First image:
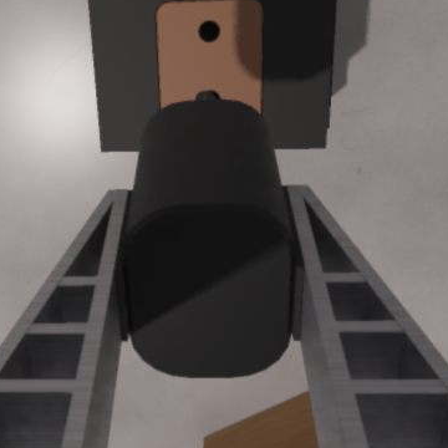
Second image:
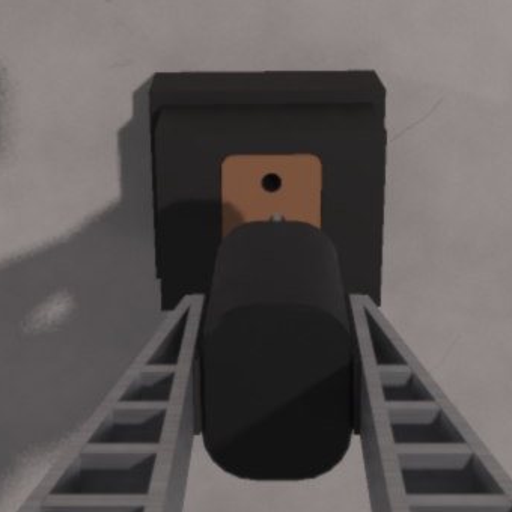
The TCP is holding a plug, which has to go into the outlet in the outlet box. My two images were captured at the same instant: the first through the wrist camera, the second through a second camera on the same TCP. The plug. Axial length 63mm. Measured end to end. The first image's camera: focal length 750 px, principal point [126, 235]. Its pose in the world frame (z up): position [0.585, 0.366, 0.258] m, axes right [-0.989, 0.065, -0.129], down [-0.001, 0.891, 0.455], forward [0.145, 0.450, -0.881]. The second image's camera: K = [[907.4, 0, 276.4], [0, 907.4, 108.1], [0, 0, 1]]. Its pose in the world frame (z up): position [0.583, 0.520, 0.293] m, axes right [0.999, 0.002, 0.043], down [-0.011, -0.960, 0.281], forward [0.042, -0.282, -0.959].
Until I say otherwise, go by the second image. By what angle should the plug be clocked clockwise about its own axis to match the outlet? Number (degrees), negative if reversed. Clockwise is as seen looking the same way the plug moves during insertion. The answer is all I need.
0
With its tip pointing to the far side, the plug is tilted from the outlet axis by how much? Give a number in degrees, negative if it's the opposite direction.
4
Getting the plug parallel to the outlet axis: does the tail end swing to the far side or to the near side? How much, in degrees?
4° to the far side
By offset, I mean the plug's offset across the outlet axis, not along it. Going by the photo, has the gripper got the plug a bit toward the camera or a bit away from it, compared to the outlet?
A bit toward the camera, 6 mm.
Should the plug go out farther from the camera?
Yes
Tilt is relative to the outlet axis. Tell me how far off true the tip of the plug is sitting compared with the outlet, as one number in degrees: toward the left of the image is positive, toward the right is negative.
-2°
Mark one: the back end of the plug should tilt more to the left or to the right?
right
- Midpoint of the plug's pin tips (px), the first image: [205, 138]
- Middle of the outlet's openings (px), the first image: [209, 66]
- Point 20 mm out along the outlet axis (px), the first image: [207, 87]
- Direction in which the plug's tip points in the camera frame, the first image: [0.08, -0.52, 0.85]
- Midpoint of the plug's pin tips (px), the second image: [276, 259]
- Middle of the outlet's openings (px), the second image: [271, 214]
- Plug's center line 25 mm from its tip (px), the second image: [276, 304]
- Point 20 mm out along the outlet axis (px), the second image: [274, 243]
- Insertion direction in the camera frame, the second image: [-0.04, -0.28, 0.96]
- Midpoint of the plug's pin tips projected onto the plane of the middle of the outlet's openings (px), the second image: [270, 194]
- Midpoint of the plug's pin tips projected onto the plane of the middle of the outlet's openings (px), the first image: [211, 87]
